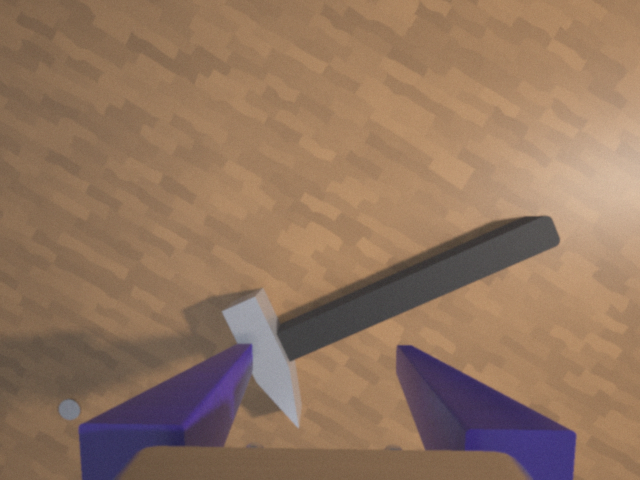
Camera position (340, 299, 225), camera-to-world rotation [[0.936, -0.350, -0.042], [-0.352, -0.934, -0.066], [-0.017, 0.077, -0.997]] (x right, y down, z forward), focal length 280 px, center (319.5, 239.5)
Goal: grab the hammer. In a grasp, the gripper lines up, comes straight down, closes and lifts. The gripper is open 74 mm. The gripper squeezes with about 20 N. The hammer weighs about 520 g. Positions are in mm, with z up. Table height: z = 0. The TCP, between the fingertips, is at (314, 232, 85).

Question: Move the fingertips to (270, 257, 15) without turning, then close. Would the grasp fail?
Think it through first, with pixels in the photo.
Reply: Open fingertips: (210, 301) and (306, 302)
Their height above the table: 15 mm
Way in: clear.
The fingers overlap it by 11 mm from their tips.
They meet a corner or a slope.
That's too steep for friction to hold.
Answer: Yes.
